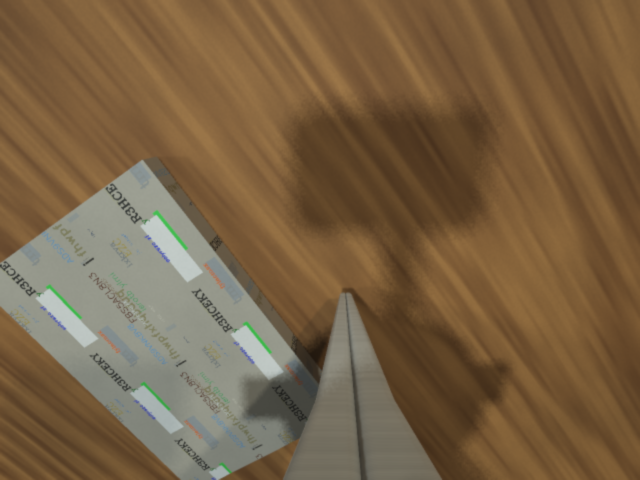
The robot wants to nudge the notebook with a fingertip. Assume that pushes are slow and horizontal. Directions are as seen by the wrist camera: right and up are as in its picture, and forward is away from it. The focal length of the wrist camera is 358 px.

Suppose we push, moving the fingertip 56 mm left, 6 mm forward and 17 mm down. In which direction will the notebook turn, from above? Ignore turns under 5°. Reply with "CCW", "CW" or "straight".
straight
